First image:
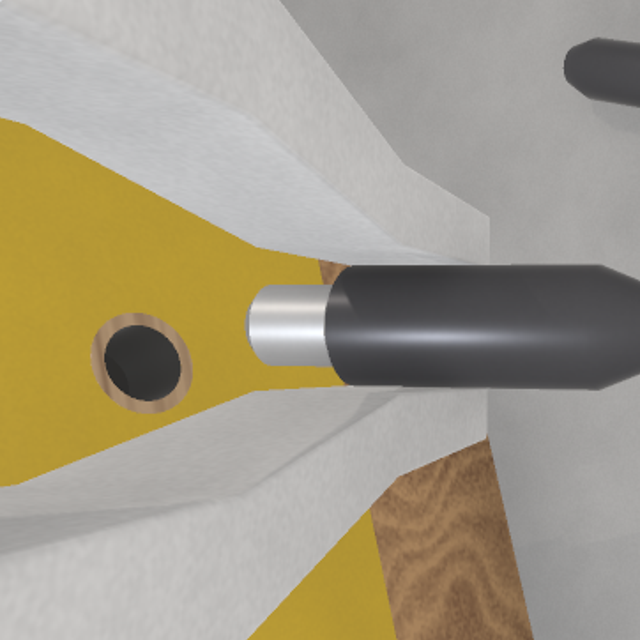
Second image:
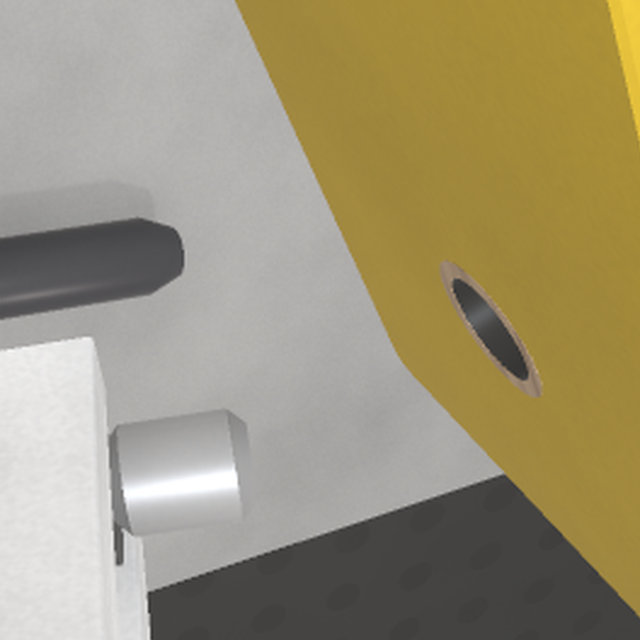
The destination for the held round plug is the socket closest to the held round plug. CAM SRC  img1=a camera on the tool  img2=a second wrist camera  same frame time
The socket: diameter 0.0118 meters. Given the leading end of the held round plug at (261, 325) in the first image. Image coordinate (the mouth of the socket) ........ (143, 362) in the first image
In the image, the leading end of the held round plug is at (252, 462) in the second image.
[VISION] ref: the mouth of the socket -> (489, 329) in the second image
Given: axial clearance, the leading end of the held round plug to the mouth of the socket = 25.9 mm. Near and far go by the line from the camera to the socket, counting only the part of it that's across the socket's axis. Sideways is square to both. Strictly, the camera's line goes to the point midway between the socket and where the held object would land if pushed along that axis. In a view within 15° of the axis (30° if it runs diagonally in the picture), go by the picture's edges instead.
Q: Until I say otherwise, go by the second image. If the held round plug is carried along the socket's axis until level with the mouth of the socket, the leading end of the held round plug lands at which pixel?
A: (480, 313)

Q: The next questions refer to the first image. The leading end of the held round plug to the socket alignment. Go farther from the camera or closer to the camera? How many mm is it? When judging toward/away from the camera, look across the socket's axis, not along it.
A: 0 mm

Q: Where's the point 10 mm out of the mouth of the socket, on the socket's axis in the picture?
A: (184, 345)

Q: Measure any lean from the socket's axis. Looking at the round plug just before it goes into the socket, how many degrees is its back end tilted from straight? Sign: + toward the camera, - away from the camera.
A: -13°

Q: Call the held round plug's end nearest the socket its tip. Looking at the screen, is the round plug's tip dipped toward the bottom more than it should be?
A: No

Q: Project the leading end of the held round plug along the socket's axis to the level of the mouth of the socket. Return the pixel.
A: (151, 372)

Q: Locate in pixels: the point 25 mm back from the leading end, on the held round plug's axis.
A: (432, 326)

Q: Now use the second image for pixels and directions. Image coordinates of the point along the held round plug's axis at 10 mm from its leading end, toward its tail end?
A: (150, 477)

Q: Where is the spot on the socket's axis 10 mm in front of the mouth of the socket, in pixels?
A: (400, 387)

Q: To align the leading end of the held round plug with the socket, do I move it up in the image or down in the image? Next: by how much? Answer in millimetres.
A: 2 mm down

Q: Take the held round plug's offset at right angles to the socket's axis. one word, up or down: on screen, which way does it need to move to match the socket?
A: down
